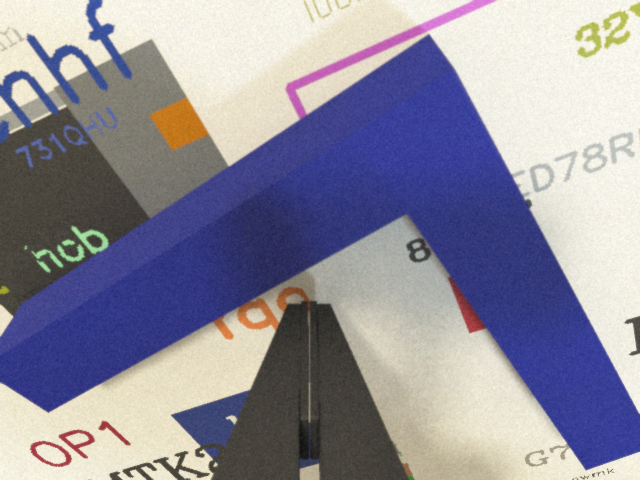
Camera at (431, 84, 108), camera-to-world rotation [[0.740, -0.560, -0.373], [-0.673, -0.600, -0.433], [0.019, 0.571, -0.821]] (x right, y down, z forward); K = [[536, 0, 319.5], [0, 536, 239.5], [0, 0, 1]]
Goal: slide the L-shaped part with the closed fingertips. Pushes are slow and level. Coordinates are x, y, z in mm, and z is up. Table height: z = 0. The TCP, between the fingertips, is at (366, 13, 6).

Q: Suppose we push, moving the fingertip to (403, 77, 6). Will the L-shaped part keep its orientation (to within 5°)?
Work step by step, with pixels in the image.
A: The push goes from (309, 320) to (221, 30).
In the image, it goes mostly up.
The center of mass is at (373, 281). Projected to the push's height, it's at (371, 267).
The push's line passes left of the center of mass.
Pushing up, left of the center of mass, turns it clockwise.
Answer: No.
